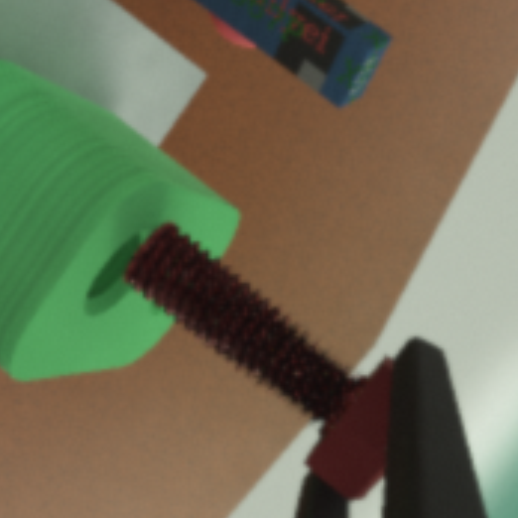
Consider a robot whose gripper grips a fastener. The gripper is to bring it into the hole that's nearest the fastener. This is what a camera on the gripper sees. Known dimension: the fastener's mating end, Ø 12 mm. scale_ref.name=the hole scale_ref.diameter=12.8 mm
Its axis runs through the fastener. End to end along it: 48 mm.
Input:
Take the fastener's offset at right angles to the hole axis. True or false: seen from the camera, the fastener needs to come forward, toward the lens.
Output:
False
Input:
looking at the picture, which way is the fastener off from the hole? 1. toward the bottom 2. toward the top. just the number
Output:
2
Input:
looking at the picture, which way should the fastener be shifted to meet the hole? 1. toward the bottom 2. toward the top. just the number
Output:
1
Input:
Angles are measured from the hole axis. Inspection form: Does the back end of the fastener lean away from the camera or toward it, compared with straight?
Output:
The back end leans 6° away from the camera.
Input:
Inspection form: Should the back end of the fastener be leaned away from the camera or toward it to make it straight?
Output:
The back end should be leaned 6° toward the camera.
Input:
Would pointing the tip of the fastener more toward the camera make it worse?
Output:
Yes
